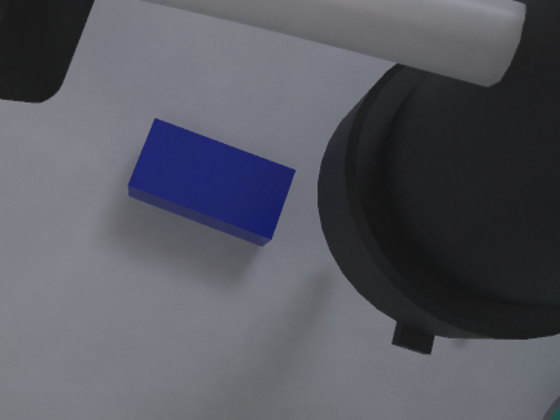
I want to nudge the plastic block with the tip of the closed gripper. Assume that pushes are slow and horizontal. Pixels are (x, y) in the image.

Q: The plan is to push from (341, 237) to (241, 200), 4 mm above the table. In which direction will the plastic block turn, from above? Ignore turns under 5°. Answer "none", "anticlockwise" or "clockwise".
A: none
